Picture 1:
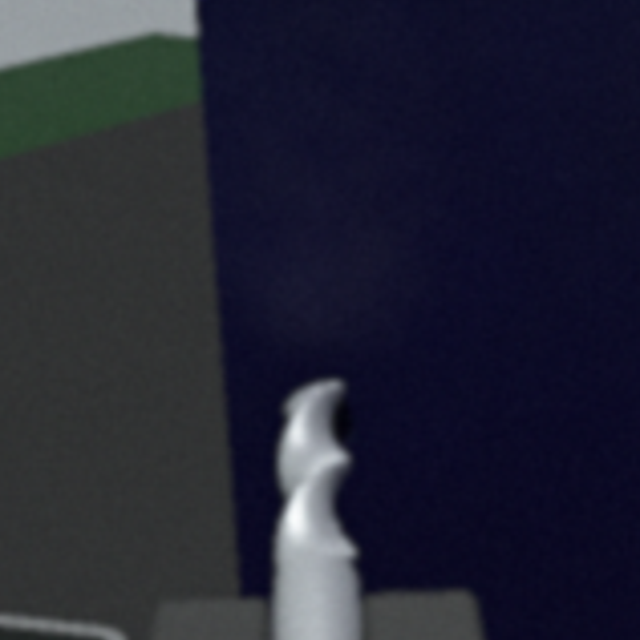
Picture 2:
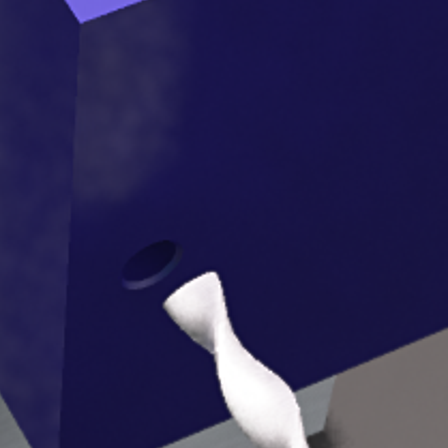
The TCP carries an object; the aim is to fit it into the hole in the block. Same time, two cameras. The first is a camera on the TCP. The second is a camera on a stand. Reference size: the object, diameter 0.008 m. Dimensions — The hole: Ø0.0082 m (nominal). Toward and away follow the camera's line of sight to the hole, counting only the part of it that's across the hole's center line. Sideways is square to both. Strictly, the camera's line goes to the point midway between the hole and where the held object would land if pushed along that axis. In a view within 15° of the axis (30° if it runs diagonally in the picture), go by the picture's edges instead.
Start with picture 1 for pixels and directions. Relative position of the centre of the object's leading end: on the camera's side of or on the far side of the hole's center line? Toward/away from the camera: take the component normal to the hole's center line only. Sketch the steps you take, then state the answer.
Picture 1: leading end at (315, 400), hole at (322, 423)
Picture 2: leading end at (189, 290), hole at (151, 264)
Let g be the gap along the axis, d the offset away from picture 1's camera, and s the offset to the right in picture 1
s ≈ -0.9 mm
In picture 1 it looks -2.9 mm out along the axis: 0.43 g + 0.9 d + 0.01 s = -2.9
In picture 2 it looks 5.4 mm out along the axis: 0.87 g + 0.46 d + 0.19 s = 5.4
Solving: g = 10.8 mm, d = -8.4 mm
So: camera's side
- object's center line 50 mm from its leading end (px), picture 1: (316, 628)
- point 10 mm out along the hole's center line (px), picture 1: (322, 457)
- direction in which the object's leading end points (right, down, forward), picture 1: [-0.02, -0.52, 0.86]
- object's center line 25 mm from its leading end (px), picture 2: (284, 439)
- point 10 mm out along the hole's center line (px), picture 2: (186, 320)
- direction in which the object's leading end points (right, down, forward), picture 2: [-0.44, -0.79, 0.43]
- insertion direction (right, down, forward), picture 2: [-0.44, -0.79, 0.43]
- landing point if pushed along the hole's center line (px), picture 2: (150, 228)
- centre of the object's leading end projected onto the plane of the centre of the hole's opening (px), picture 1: (314, 365)
